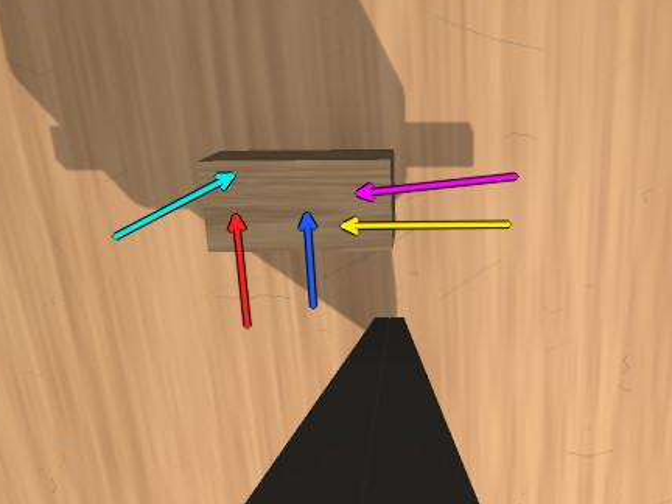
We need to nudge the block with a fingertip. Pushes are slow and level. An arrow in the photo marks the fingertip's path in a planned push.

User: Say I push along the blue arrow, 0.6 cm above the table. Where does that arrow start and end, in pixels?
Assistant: From (313, 305) to (306, 215)

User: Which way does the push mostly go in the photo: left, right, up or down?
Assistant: up

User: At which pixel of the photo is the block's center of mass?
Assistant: (303, 199)

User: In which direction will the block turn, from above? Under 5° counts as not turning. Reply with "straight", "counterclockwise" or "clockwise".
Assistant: straight
